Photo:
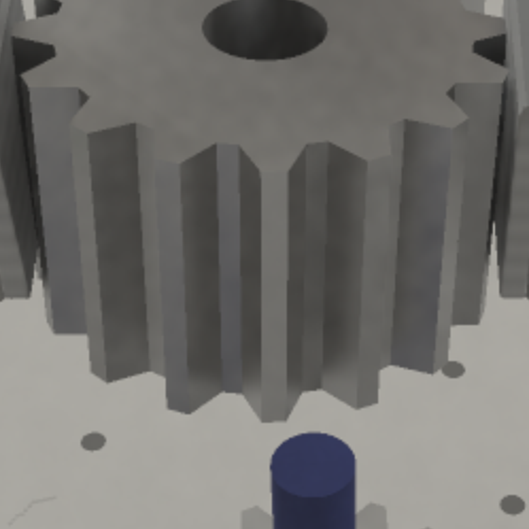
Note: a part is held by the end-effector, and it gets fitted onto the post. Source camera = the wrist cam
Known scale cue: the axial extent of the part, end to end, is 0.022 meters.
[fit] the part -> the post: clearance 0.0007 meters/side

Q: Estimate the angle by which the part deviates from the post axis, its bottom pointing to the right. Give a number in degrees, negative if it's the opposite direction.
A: -2
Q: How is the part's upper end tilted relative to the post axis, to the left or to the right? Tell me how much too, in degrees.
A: 2° right
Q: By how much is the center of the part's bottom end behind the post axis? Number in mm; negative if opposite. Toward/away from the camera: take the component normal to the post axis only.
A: 0.5
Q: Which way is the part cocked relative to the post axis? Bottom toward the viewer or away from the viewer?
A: toward
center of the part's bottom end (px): (265, 267)
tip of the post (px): (313, 464)
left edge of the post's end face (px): (270, 466)
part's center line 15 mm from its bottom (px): (265, 110)
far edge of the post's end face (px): (311, 432)
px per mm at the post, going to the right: 11.1
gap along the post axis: 23.8 mm
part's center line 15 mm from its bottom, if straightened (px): (258, 119)
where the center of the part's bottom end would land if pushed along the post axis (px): (274, 462)
